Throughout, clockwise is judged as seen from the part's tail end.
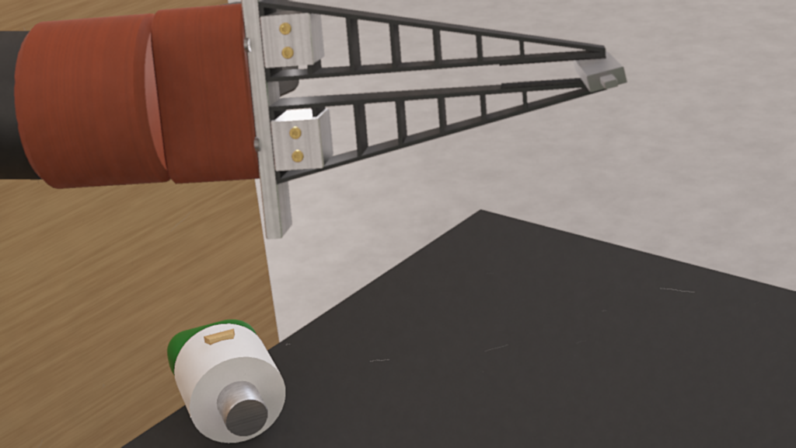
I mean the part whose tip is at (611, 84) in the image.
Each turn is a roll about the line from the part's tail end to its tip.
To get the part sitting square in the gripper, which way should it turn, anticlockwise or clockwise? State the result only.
Anticlockwise
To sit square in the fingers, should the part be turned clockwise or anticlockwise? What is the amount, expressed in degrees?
Anticlockwise, 11°
